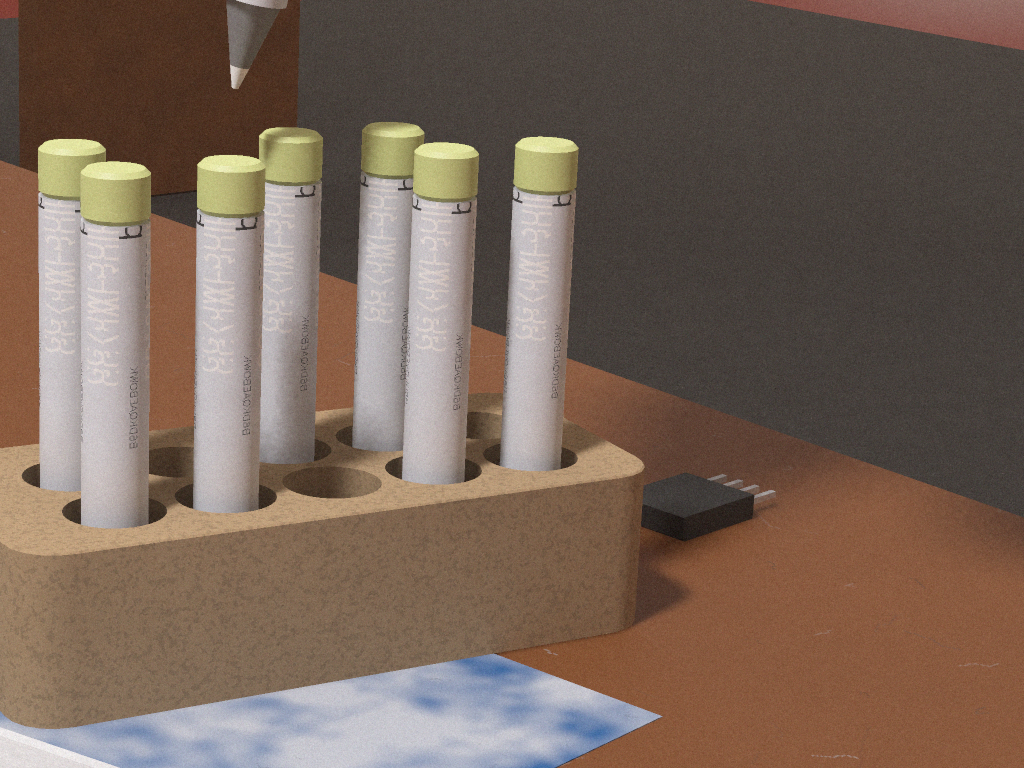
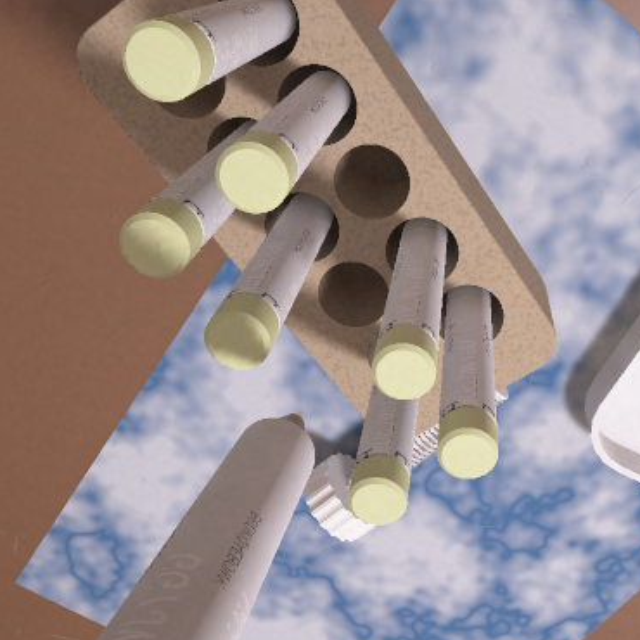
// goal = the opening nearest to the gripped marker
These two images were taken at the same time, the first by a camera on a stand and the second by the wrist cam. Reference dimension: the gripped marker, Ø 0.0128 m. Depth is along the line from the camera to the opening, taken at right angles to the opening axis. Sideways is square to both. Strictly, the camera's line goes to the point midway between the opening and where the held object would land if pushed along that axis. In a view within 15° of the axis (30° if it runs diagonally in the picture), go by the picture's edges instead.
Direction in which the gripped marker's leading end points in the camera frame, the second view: [0.01, -0.27, 0.96]
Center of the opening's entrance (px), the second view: (353, 295)

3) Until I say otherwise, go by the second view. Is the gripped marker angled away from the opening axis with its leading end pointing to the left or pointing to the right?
Right
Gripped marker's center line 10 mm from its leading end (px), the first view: (245, 38)
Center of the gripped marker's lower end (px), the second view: (298, 414)

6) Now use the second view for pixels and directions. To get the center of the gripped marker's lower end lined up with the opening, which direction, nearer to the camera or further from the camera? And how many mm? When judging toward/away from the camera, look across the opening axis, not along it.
10 mm further
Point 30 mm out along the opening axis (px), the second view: (337, 344)

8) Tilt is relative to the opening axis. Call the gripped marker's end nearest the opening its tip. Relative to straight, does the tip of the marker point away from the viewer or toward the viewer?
away
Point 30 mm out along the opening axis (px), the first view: (182, 319)
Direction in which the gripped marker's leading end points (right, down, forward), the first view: [-0.24, 0.93, 0.28]
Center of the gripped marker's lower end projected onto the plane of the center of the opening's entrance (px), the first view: (228, 465)
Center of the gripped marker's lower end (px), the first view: (235, 88)
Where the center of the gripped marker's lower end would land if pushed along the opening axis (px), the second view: (353, 261)
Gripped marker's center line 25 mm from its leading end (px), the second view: (265, 473)
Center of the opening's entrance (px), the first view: (180, 461)
